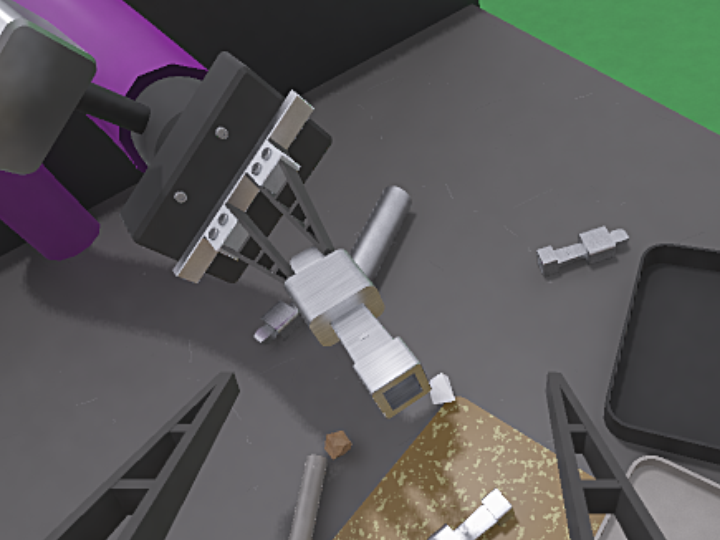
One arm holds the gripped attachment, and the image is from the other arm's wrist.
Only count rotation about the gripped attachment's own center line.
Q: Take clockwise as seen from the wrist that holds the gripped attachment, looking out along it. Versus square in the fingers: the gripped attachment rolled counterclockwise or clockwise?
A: Counterclockwise
